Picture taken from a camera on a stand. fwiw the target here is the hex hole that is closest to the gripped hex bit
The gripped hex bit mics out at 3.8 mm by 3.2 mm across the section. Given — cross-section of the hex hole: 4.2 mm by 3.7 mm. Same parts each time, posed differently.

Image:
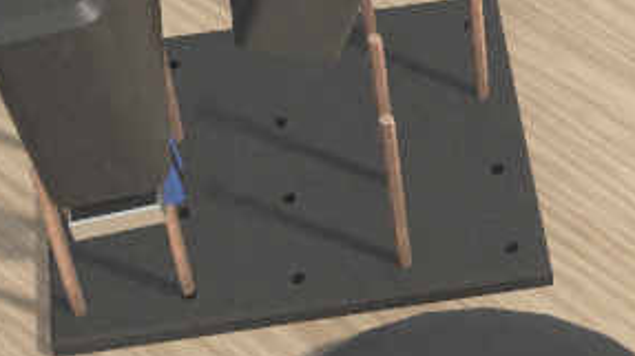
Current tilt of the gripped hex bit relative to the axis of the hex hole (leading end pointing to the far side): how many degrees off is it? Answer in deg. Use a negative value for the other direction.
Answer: 0

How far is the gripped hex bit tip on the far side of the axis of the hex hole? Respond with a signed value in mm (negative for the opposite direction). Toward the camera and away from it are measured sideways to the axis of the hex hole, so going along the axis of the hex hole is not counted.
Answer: 0

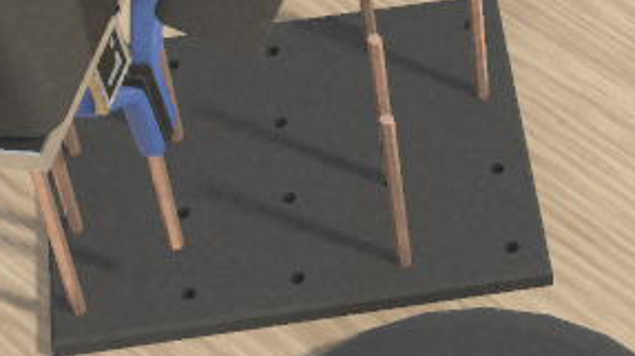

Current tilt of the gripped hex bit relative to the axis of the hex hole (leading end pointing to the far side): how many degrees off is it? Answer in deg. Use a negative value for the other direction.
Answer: 0

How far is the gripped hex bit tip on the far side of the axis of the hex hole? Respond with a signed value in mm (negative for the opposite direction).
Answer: 0

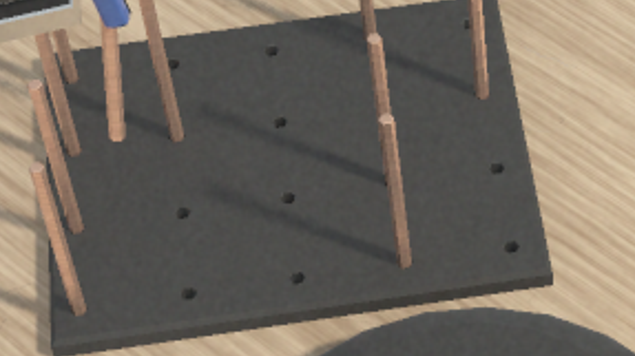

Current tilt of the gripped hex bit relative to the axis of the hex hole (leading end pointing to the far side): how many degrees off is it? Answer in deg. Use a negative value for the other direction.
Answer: -2

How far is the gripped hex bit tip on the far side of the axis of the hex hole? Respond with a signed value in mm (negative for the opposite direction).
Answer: -2

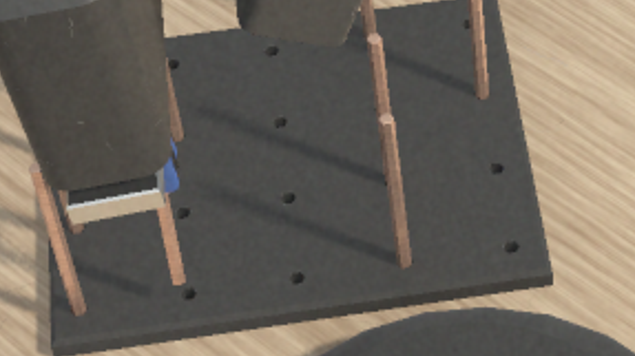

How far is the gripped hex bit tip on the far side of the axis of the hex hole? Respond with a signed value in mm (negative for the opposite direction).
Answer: -4

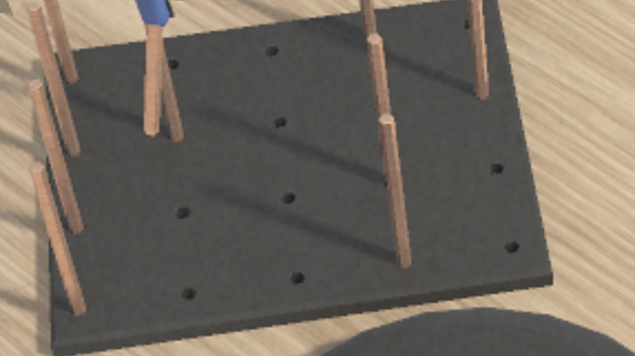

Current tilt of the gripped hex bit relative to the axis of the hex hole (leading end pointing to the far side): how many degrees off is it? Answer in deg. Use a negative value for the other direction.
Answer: 0

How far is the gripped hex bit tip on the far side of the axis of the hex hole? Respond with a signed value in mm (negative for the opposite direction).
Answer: -1
